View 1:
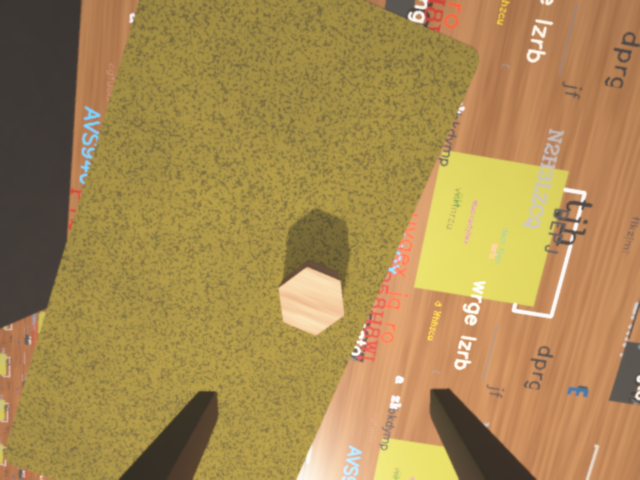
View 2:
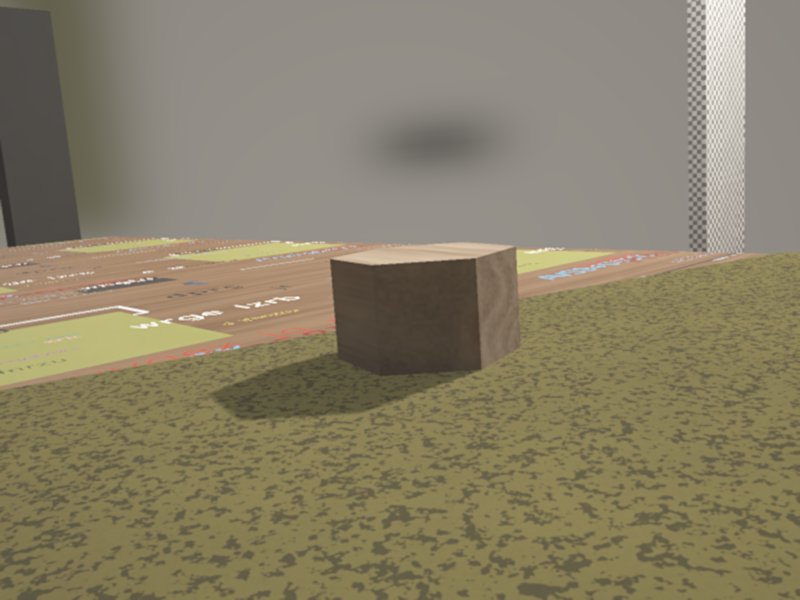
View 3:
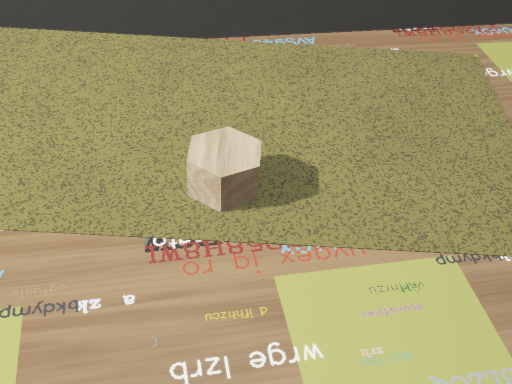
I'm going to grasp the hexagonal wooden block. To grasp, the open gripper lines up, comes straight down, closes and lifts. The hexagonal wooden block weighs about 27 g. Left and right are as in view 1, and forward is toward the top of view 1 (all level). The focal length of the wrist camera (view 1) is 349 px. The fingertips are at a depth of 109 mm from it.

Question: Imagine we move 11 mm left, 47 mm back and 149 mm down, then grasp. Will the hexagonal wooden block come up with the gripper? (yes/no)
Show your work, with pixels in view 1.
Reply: Open fingertips: [263, 341] and [350, 340]
Their height above the table: 14 mm
Way in: clear.
Between the pads: nothing. They close 5 mm to the side of it.
Answer: no

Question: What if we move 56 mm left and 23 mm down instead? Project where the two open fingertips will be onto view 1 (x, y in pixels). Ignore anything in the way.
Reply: [88, 365] and [262, 363]

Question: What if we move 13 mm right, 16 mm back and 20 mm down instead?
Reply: [271, 409] and [446, 407]

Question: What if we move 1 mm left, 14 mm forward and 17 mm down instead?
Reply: [228, 339] and [414, 337]

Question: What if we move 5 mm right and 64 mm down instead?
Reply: [265, 324] and [399, 323]

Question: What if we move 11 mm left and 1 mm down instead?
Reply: [185, 400] and [395, 398]

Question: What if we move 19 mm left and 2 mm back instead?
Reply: [159, 410] and [370, 408]

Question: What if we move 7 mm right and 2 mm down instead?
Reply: [241, 399] and [449, 397]

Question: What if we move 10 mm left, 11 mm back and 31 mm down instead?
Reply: [217, 381] and [381, 379]
